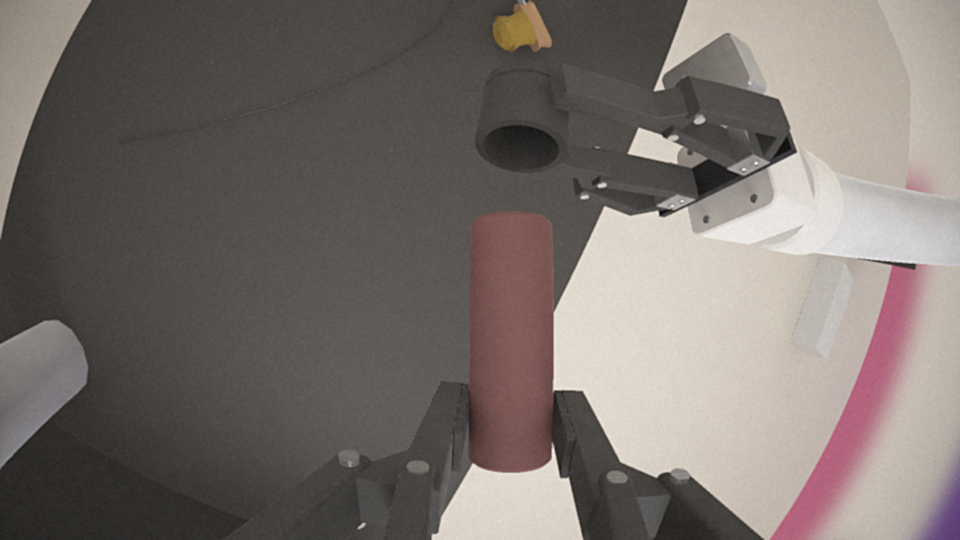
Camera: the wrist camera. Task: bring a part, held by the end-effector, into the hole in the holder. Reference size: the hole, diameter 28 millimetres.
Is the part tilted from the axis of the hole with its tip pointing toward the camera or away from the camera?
toward

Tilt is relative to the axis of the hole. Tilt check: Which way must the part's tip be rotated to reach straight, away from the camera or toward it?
The tip must be rotated 9° away from the camera.

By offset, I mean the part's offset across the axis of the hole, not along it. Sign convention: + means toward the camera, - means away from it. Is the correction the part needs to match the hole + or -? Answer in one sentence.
The correction is -.

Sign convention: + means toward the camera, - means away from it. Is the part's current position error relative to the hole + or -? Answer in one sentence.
The error is +.

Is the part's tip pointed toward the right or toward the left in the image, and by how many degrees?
Toward the left, 7°

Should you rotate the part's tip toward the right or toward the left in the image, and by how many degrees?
Toward the right, 7°
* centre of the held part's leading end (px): (511, 221)
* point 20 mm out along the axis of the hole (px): (516, 195)
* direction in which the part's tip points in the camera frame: [0.01, -0.99, 0.16]
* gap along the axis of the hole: 30.9 mm
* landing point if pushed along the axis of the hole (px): (519, 145)
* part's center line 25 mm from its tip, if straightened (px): (502, 295)
